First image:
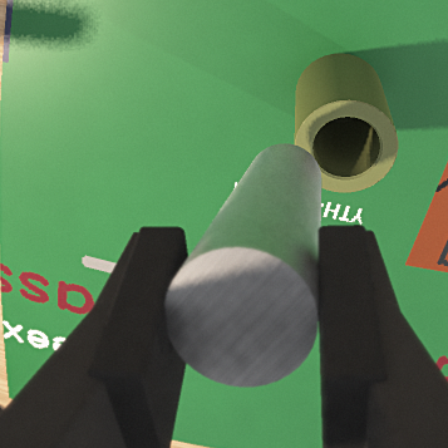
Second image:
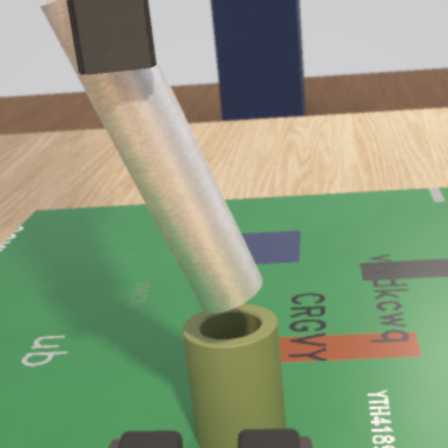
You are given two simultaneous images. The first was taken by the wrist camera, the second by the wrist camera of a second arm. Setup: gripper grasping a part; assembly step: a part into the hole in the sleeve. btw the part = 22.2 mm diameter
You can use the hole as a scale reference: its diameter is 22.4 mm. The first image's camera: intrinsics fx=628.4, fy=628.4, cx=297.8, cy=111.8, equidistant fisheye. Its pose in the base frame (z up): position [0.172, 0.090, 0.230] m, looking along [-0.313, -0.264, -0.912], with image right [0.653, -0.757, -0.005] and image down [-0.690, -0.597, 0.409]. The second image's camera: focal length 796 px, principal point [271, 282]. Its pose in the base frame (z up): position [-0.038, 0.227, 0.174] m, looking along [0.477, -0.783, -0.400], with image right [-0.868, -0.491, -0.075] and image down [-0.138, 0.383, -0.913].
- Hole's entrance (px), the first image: [346, 148]
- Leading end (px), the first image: [284, 180]
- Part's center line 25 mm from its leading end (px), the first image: [278, 198]
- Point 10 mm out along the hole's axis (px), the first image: [348, 163]
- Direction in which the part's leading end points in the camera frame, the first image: [0.04, -0.09, 1.00]
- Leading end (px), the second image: [231, 292]
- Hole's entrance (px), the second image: [229, 324]
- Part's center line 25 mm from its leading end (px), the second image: [198, 228]
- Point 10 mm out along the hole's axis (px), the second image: [227, 298]
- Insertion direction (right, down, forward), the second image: [0.07, 0.91, 0.40]
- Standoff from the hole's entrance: 21.2 mm
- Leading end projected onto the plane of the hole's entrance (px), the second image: [237, 349]
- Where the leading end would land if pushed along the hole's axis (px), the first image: [286, 147]
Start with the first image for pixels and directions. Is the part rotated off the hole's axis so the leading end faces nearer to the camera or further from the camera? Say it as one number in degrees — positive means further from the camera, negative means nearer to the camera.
+19
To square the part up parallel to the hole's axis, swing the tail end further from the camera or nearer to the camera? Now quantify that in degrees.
19° further
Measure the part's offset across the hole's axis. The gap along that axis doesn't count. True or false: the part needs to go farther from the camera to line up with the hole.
True
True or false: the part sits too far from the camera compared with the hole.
False
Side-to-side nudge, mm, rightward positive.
19.8 mm
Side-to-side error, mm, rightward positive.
-19.8 mm
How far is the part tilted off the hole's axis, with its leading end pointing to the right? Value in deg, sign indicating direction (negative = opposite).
+1
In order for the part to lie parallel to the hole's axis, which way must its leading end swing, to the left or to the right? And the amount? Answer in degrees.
1° left
